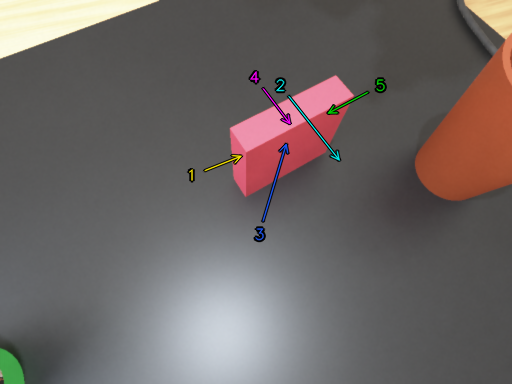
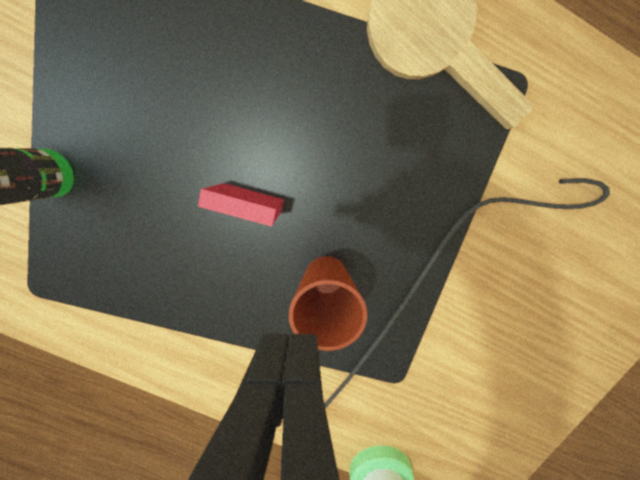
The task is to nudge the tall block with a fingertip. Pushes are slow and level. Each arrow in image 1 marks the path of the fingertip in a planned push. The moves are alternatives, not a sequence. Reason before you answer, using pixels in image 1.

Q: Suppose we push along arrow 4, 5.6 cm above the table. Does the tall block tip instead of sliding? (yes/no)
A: Center of mass: [286, 142]
Path: [263, 88] to [289, 123]
The push is 5.6 cm up, and the edge of the base is 0.8 cm past the center of mass.
Tipping takes table friction over about 0.1, and most tables have more.
Answer: yes

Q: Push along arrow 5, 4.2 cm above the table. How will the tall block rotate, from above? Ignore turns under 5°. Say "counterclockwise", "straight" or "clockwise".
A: Center of mass: [286, 142]
Path: [367, 92] to [328, 113]
The line of the push goes through the center of mass.
That leaves almost no lever to turn it.
Answer: straight
